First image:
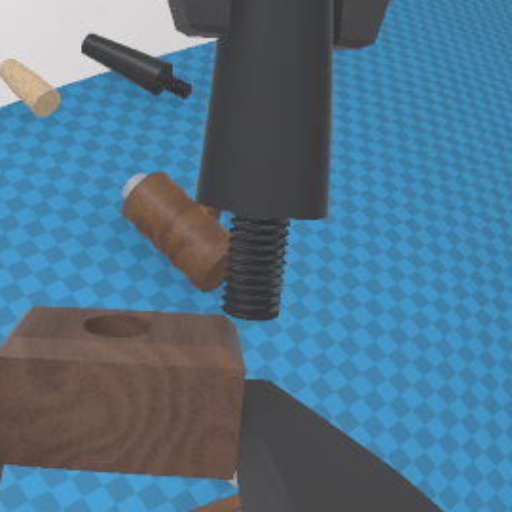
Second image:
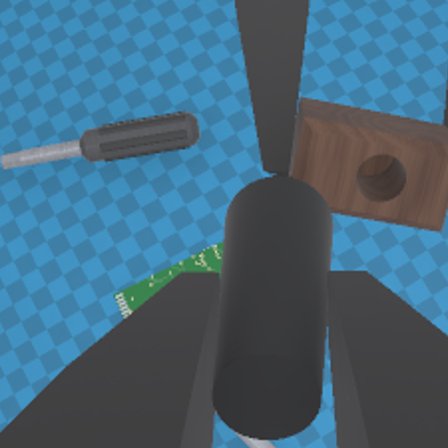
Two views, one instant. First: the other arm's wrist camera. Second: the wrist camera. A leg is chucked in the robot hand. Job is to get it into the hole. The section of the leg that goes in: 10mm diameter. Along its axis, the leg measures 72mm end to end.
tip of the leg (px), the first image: [249, 312]
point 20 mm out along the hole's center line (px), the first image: [120, 197]
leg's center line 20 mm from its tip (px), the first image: [263, 191]
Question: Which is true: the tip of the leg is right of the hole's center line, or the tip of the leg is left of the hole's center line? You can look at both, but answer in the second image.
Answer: left
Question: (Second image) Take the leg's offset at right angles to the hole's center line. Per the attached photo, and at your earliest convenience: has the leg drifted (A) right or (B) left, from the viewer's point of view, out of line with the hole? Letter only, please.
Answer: B
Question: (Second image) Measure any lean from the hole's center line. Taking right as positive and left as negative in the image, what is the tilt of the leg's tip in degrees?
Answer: 2.1°
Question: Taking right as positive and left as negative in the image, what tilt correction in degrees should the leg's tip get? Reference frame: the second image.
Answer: -2.1°
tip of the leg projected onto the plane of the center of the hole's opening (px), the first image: [249, 318]
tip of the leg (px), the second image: [280, 194]
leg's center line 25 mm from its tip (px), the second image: [277, 243]
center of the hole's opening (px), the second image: [381, 178]
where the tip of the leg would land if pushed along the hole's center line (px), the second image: [280, 192]
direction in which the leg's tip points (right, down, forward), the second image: [0.07, -0.44, 0.90]
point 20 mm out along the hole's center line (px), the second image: [396, 214]
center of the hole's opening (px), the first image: [118, 325]
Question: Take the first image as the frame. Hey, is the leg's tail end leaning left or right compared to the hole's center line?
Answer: right
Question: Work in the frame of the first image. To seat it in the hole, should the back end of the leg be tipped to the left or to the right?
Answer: left
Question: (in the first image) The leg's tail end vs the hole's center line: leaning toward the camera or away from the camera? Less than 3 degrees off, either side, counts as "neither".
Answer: neither
